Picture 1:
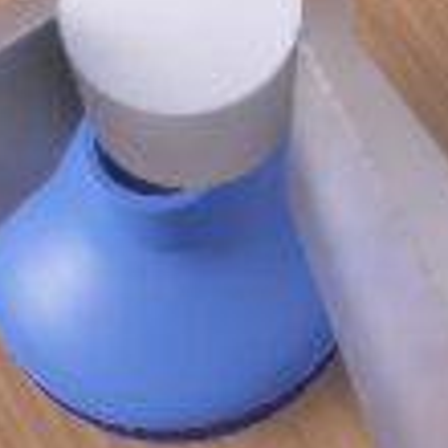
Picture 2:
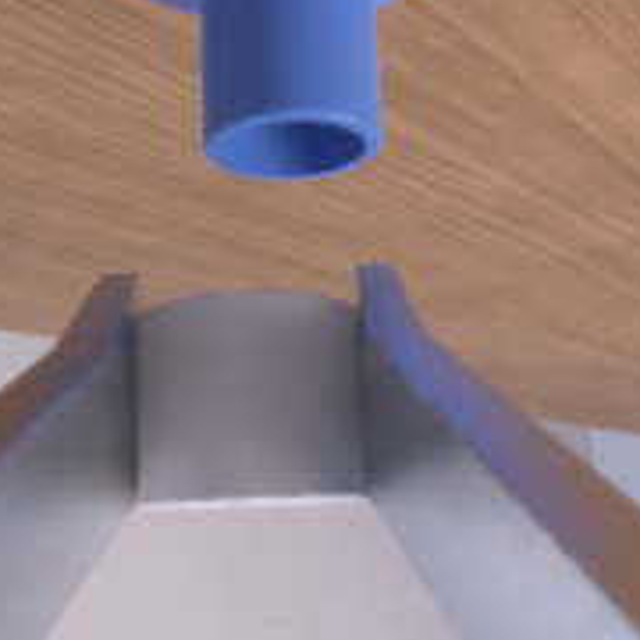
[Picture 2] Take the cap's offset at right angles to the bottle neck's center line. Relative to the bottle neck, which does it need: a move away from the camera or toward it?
away
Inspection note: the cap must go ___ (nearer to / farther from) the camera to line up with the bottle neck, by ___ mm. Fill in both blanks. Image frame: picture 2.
Farther from, 1.9 mm
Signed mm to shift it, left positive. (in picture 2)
-5.8 mm
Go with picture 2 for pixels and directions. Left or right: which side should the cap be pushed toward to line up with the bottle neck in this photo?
right
